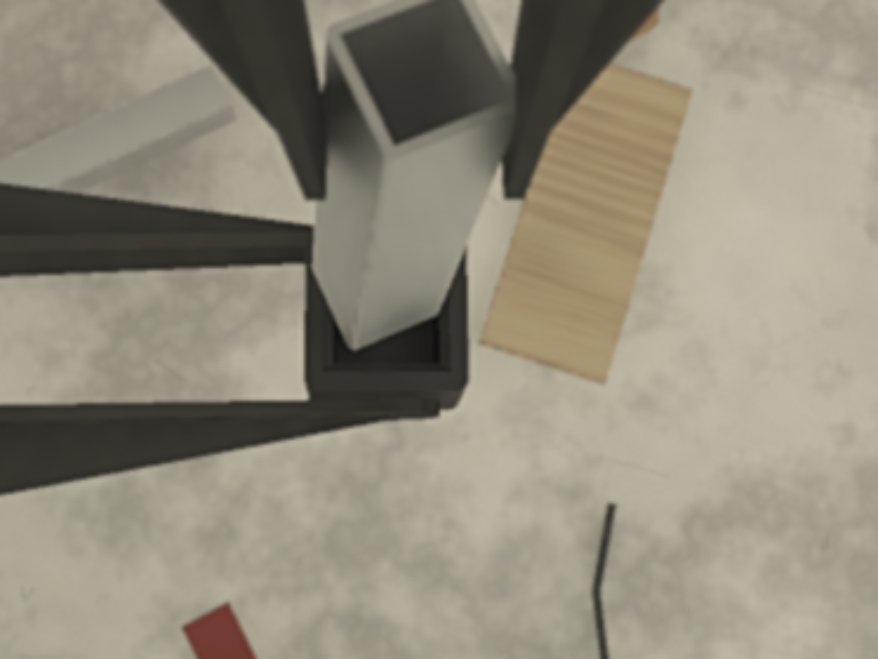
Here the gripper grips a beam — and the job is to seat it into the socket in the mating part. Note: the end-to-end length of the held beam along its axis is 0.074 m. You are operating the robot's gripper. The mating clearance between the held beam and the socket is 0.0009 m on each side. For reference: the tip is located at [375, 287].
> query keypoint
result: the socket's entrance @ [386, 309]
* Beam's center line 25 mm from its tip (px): [388, 233]
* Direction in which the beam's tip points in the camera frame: [-0.09, 0.27, 0.96]
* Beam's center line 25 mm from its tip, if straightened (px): [377, 242]
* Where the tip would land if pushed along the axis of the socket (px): [375, 302]

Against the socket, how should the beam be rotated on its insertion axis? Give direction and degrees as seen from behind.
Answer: Clockwise 25°

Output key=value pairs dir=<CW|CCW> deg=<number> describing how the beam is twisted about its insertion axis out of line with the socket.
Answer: dir=CCW deg=25

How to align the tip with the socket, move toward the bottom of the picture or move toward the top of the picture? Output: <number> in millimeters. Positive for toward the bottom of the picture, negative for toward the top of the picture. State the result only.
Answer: 1.1

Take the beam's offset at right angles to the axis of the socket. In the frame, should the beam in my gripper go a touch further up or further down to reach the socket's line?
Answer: down

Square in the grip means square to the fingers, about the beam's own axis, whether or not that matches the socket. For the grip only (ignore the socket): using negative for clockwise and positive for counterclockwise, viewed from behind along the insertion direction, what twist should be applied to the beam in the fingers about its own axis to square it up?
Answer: -25°

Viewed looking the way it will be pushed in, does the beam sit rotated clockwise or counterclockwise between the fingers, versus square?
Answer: counterclockwise

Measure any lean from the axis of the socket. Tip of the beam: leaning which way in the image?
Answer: Left

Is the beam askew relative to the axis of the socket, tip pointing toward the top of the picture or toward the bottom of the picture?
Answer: Down

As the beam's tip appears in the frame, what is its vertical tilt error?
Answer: Tip tilted down
